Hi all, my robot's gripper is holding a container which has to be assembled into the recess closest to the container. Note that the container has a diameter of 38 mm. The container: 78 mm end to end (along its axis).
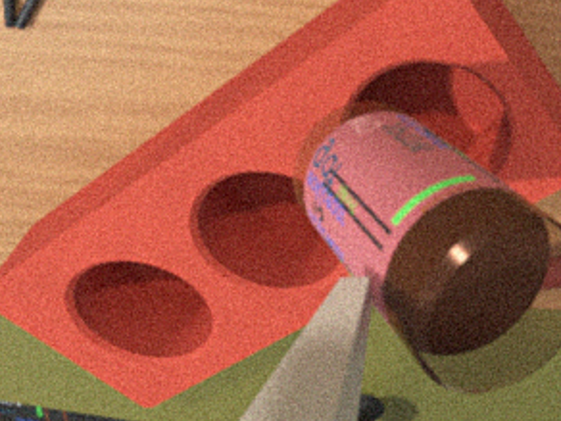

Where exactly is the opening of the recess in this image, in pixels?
(429, 142)
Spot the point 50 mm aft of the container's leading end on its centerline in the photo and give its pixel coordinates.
(443, 249)
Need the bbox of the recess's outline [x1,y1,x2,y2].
[346, 65, 511, 208]
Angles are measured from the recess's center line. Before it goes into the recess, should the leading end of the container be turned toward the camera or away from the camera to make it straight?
toward
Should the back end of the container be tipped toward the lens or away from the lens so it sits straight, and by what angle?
Away from the lens, 16°
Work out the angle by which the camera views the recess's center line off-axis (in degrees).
31 deg
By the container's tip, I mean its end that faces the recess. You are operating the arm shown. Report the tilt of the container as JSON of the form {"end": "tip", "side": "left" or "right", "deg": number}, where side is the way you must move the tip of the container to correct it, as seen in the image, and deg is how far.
{"end": "tip", "side": "right", "deg": 26}
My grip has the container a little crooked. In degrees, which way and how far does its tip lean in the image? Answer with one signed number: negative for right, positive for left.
26°
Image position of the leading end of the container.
(361, 169)
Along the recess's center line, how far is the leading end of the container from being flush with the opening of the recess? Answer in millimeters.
19 mm
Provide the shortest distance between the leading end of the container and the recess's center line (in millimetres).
17 mm
